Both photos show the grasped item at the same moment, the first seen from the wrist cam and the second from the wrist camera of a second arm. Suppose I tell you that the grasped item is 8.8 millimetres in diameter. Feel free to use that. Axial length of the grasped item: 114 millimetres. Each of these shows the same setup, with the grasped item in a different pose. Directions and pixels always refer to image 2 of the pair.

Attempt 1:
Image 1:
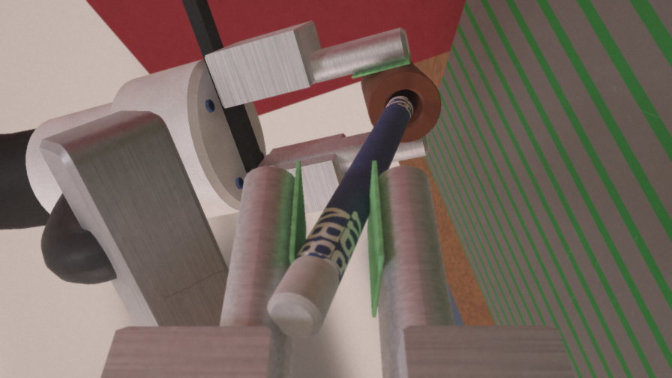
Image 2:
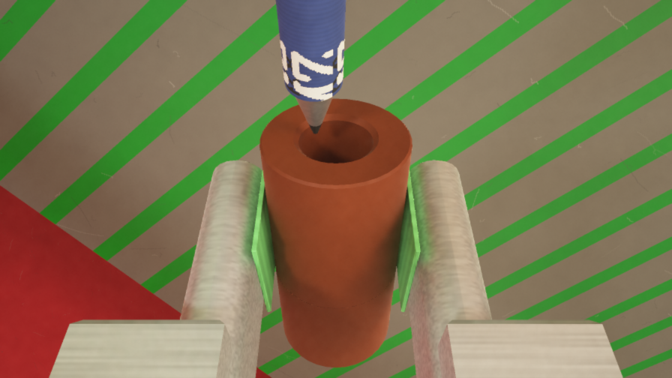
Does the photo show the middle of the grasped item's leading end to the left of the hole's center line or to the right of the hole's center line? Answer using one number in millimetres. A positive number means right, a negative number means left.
-3.5

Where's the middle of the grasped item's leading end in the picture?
(315,132)

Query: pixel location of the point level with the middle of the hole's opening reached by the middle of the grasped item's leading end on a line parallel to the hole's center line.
(315,133)

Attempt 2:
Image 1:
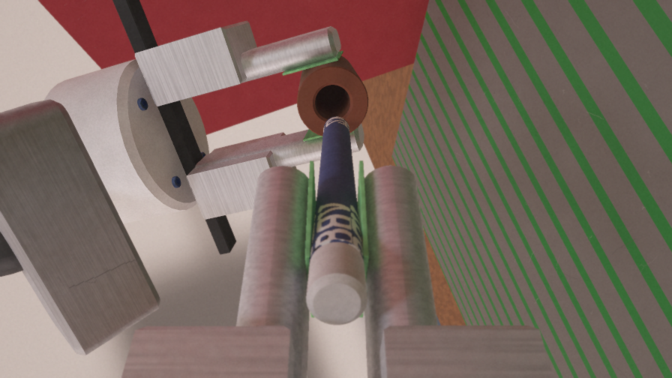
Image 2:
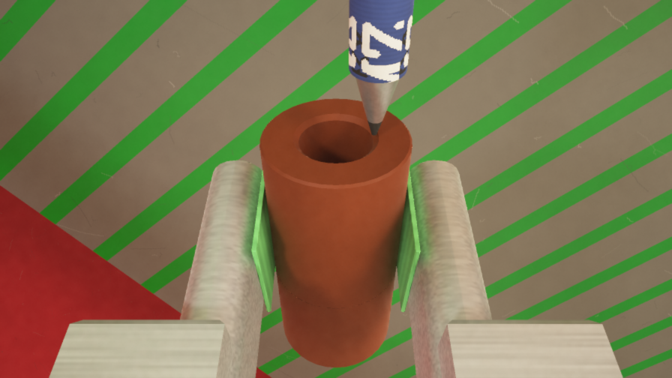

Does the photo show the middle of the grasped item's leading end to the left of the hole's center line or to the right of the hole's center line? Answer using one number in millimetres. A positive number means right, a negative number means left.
6.5

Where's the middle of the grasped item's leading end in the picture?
(374,133)

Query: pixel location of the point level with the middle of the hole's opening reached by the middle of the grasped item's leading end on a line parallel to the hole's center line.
(373,138)
